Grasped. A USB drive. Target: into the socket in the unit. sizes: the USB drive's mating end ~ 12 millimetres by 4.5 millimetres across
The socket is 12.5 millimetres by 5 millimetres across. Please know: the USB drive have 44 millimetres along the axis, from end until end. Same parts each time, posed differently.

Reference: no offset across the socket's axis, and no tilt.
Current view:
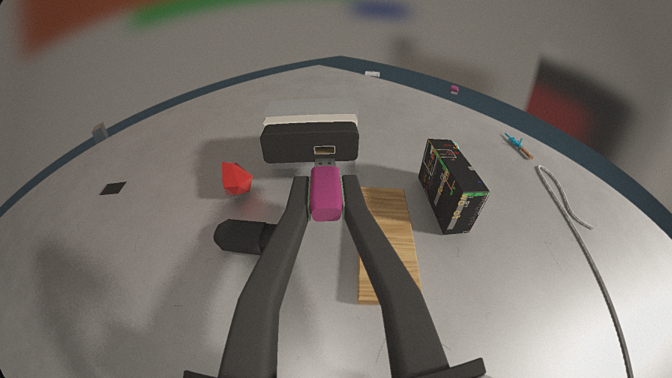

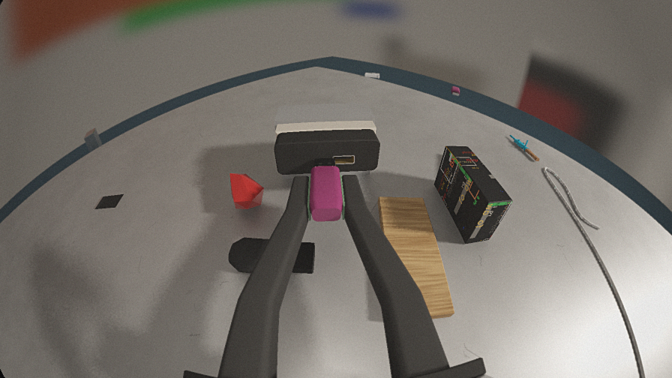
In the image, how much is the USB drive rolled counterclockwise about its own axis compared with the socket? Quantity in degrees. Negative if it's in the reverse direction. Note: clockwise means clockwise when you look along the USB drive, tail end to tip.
0

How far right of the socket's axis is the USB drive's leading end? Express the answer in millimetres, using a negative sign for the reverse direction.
-11.3

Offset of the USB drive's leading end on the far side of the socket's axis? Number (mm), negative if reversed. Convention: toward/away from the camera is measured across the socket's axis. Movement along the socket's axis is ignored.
-1.7
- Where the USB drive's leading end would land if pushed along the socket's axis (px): (324, 160)
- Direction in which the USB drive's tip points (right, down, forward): [-0.06, -0.64, 0.77]

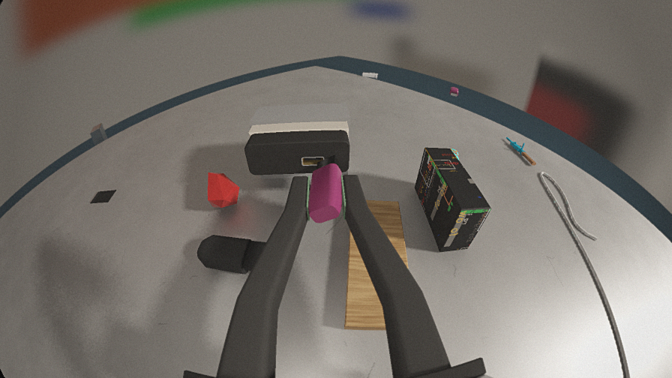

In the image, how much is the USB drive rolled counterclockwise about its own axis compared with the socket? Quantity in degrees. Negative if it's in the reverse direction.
+28

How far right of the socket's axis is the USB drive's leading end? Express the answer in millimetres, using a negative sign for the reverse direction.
+8.8

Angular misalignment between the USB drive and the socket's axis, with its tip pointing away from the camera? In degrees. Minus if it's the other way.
0
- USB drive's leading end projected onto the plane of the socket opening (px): (327, 160)
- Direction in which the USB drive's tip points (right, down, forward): [0.00, -0.64, 0.77]

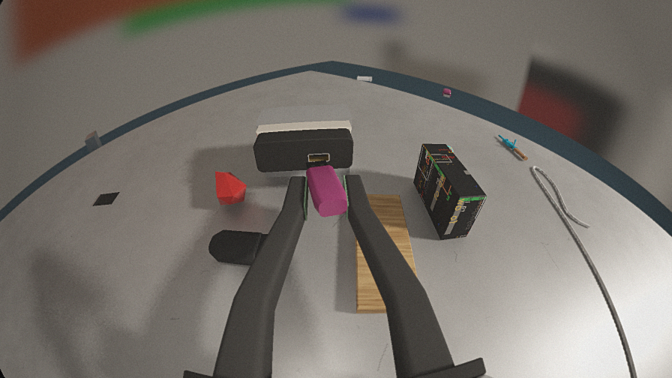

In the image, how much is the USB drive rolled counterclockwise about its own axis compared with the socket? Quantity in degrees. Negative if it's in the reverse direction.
0

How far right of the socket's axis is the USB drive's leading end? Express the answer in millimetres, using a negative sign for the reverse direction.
-1.8

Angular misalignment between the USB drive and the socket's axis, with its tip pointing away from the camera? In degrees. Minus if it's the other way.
+6

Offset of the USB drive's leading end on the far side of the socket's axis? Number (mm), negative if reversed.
-0.8
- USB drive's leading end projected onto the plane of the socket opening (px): (315, 156)
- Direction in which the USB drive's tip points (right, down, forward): [-0.25, -0.53, 0.81]

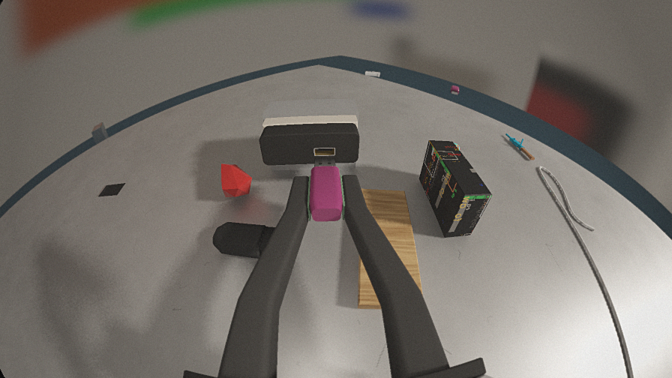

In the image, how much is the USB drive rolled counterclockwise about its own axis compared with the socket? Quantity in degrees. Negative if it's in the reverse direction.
0

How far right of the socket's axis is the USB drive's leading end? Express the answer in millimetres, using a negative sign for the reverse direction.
0.0

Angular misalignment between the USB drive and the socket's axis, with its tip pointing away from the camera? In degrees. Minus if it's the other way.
0

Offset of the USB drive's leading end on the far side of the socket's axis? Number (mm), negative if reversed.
0.0
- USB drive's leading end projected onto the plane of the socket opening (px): (324, 151)
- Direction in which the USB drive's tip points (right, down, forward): [-0.06, -0.64, 0.76]

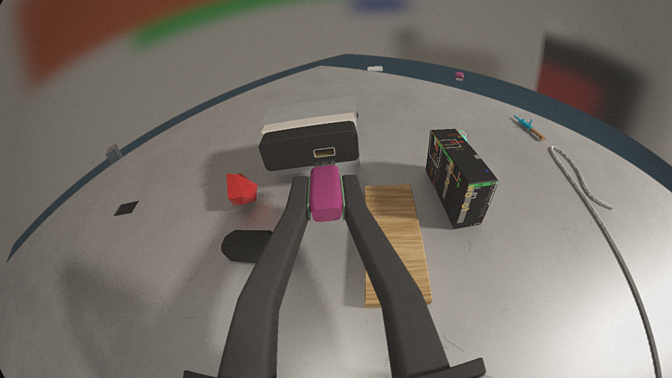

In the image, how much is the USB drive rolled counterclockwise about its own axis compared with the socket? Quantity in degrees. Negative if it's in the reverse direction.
0

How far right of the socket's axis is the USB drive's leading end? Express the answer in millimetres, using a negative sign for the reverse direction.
+0.2

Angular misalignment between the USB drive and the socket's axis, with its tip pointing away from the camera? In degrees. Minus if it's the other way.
0

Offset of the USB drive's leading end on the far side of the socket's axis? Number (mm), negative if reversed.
-0.1
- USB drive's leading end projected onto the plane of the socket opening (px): (324, 152)
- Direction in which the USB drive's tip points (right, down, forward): [-0.06, -0.64, 0.77]

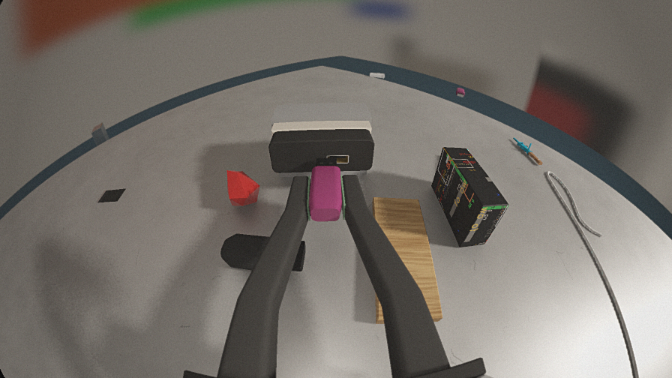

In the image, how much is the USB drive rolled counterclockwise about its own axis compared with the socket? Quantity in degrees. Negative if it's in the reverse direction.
0

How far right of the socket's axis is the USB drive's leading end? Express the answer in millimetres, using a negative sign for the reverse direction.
-6.8

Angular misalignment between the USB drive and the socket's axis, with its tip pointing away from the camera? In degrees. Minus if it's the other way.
0

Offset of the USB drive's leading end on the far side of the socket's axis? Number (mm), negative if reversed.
-0.7
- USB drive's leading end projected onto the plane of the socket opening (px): (326, 159)
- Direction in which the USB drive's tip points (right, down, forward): [-0.02, -0.64, 0.77]

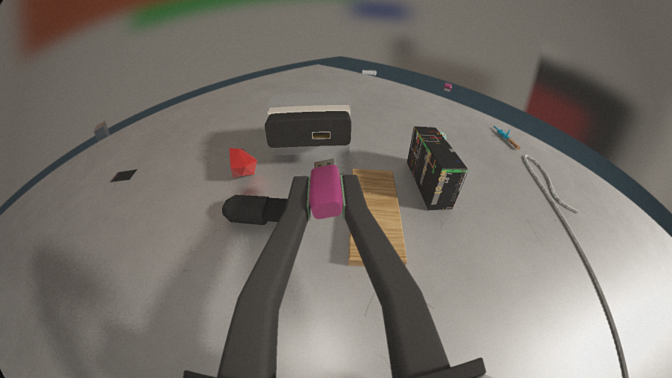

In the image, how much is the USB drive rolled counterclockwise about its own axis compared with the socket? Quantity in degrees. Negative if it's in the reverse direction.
+12

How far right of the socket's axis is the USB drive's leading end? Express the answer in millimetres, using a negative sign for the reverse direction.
+2.2

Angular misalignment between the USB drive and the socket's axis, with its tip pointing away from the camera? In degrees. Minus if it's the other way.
+5

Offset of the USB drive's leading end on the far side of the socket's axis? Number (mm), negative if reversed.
-0.3
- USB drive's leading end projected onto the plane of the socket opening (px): (324, 135)
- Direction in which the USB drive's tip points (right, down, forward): [-0.06, -0.57, 0.82]
